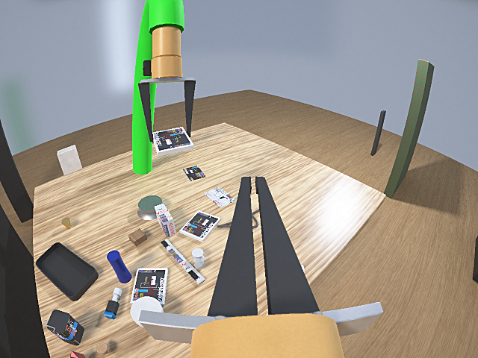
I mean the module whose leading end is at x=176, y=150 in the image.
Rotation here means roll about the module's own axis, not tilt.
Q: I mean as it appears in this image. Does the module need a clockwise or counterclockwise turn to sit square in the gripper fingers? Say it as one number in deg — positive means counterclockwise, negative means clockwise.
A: -5
